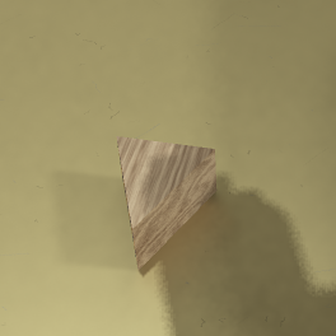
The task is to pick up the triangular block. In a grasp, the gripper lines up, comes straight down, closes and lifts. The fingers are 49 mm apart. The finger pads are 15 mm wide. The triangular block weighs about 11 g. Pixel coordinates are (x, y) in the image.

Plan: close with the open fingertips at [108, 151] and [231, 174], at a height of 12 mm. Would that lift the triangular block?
Yes.
